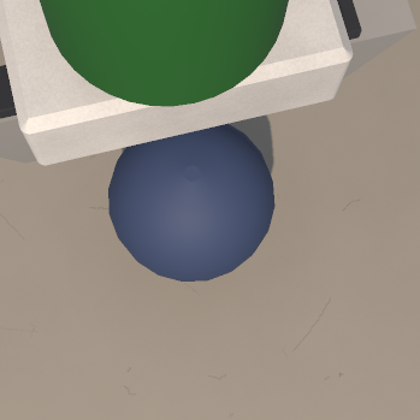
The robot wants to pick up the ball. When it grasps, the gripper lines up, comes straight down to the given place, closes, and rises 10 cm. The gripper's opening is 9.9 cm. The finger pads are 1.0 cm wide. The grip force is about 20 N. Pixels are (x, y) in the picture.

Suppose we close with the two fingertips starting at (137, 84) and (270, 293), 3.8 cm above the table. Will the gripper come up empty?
No.
